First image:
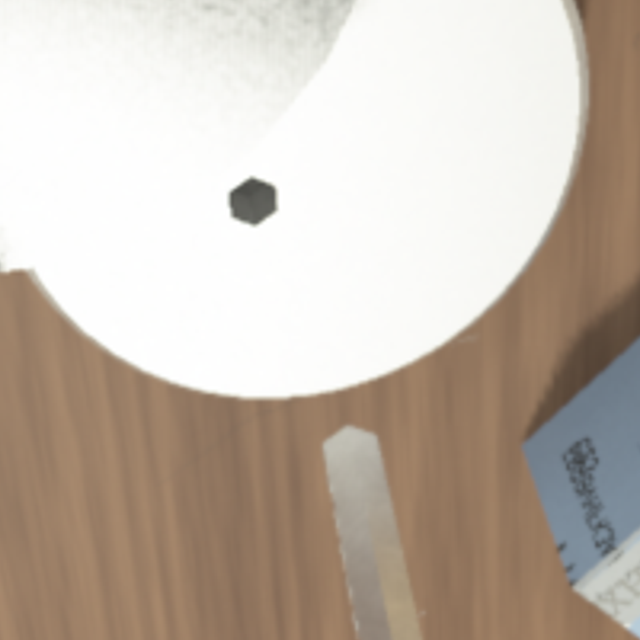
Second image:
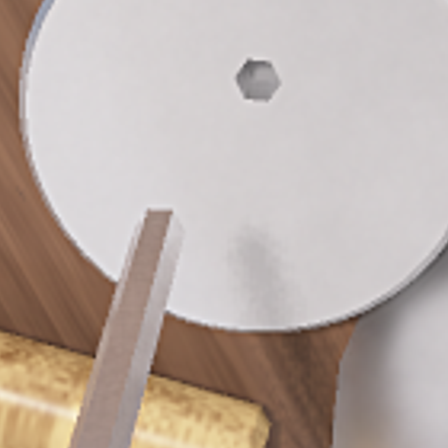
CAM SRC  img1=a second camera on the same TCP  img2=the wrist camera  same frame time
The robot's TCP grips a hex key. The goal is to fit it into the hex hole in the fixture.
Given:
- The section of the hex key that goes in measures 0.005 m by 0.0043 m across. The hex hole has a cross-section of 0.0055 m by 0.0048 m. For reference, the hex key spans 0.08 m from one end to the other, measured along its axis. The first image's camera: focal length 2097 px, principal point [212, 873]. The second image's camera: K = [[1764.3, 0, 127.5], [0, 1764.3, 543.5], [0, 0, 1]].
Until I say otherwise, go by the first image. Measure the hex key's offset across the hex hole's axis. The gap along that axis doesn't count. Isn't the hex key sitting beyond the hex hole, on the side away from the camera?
Yes
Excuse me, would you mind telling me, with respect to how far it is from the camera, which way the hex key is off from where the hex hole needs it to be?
Too far from the camera
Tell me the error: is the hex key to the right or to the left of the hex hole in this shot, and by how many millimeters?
To the right, 3 millimeters
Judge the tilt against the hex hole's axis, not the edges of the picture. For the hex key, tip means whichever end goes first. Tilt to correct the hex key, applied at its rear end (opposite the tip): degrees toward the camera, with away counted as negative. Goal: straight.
-3.4°
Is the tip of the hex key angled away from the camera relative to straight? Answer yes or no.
yes
